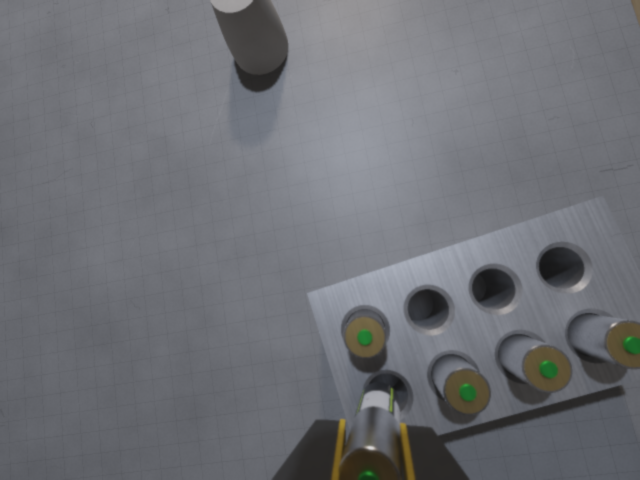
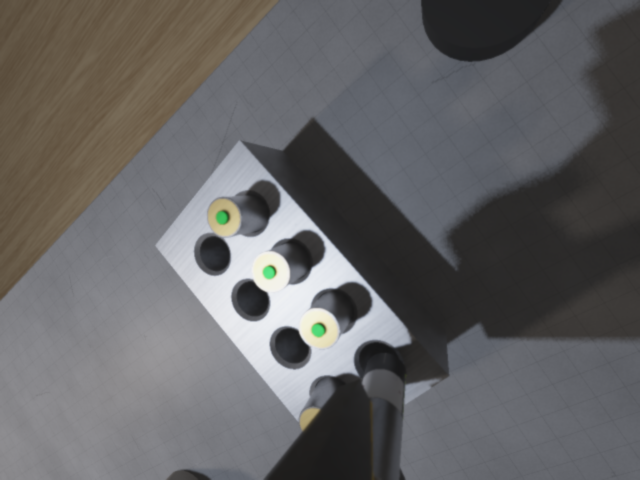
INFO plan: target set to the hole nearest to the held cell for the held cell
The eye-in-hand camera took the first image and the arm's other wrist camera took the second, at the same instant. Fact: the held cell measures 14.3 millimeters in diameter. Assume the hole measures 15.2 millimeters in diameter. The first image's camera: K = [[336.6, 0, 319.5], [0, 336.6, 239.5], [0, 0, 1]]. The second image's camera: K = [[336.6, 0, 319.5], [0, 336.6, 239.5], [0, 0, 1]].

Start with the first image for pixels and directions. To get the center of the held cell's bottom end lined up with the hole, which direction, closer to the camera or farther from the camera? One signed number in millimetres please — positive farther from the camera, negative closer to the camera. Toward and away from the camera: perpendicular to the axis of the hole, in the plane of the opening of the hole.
-1.7
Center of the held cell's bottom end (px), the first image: (379, 401)
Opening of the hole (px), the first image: (387, 395)
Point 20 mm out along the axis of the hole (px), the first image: (391, 417)
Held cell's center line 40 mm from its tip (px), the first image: (372, 458)
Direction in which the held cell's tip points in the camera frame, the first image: [0.22, 0.11, 0.97]
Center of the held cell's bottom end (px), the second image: (386, 370)
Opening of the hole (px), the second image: (378, 363)
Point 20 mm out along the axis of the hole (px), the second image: (368, 395)
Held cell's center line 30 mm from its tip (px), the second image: (375, 432)
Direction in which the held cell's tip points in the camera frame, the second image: [0.28, -0.22, 0.93]
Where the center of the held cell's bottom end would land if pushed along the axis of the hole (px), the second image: (386, 369)
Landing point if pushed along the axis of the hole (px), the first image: (379, 401)

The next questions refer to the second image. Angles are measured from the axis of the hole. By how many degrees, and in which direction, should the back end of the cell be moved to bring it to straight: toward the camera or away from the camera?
3°, toward the camera

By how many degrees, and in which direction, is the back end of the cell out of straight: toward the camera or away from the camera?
3°, away from the camera

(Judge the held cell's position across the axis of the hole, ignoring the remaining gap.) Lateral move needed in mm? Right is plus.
-3.3 mm

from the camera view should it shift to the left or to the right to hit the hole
to the left
